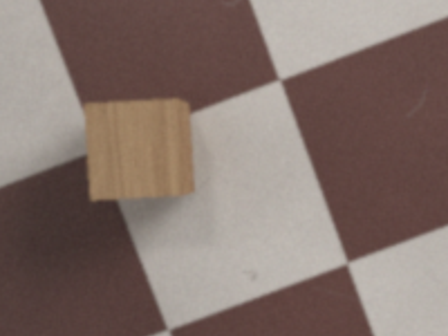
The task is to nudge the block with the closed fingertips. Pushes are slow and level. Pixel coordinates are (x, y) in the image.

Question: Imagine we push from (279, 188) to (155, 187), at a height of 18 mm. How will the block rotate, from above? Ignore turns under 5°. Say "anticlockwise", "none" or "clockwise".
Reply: clockwise
